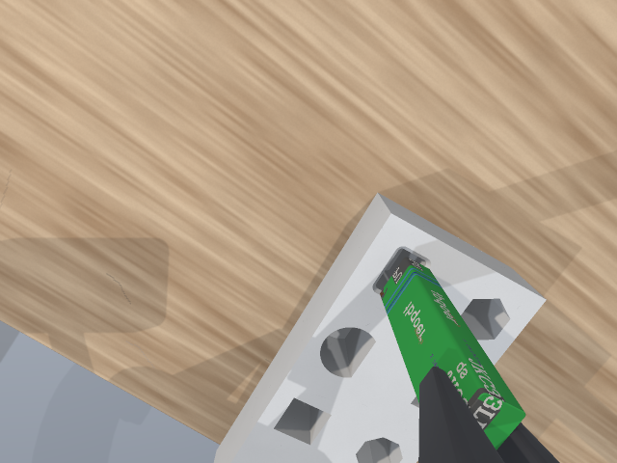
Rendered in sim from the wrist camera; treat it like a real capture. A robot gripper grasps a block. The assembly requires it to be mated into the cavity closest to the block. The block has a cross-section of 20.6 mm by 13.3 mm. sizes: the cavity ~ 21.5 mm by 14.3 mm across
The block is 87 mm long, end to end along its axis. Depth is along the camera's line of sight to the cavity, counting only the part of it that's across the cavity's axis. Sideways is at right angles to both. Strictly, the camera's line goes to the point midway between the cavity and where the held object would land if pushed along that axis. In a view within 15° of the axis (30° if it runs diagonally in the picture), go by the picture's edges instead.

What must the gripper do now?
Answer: It's lined up and straight, so push it straight in.

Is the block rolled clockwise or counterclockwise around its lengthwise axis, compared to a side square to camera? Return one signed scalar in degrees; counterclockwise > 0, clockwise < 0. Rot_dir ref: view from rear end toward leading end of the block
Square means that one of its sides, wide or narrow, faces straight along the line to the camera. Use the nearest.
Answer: 33

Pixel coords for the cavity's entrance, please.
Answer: (401, 275)

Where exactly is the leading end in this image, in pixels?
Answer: (404, 282)

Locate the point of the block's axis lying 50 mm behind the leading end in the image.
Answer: (437, 348)

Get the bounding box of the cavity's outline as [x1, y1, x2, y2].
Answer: [374, 248, 428, 302]

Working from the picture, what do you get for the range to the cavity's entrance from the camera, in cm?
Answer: 20.7 cm

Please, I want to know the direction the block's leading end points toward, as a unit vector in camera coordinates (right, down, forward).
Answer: [-0.01, -0.32, 0.95]

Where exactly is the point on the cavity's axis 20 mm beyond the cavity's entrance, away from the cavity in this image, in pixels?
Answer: (411, 296)

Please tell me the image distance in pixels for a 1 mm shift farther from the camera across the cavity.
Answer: 2.1

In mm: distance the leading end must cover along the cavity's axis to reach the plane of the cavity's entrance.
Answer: 6.7 mm

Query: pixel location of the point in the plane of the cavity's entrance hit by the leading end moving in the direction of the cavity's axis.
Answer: (401, 275)

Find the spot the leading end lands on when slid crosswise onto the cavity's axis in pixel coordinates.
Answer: (404, 282)
